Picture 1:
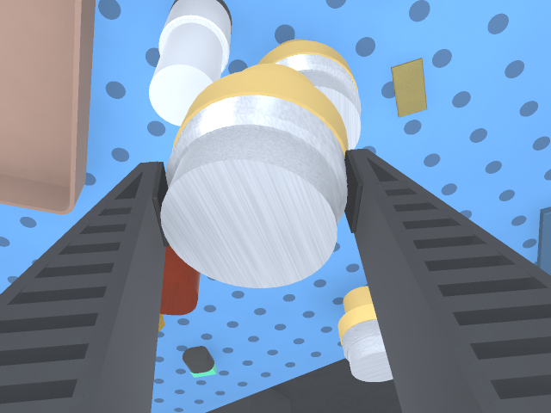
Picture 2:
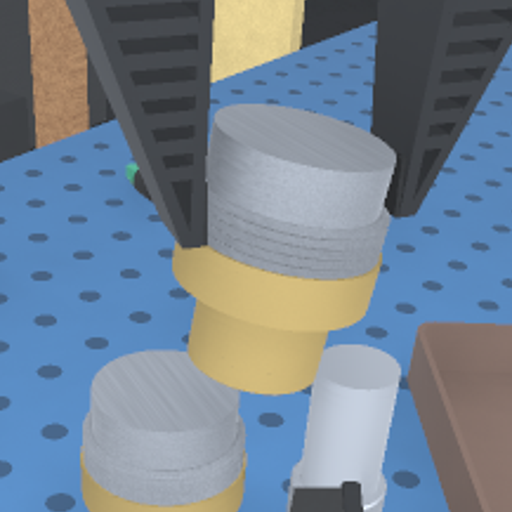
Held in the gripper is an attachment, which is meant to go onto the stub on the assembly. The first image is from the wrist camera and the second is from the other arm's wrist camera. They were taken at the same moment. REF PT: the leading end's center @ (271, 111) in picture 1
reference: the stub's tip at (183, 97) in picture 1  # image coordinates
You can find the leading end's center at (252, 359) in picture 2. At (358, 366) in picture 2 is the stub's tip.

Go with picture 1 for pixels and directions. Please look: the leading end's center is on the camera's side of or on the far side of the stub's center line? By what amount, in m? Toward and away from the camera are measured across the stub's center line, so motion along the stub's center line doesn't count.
0.000 m

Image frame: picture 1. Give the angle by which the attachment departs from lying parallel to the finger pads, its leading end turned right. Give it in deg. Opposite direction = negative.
11

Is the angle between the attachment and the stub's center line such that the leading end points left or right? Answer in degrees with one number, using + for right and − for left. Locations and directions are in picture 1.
8

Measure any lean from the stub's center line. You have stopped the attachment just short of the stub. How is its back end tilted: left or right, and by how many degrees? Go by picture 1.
Left, 8°
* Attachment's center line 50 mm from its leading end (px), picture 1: (253, 203)
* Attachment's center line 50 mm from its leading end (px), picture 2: (294, 181)
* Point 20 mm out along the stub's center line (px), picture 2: (369, 302)
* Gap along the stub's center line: 0.004 m
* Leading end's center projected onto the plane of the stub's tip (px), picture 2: (250, 372)
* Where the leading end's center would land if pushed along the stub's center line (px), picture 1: (271, 105)

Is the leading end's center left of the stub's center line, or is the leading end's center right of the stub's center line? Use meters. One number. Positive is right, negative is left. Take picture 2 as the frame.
-0.029
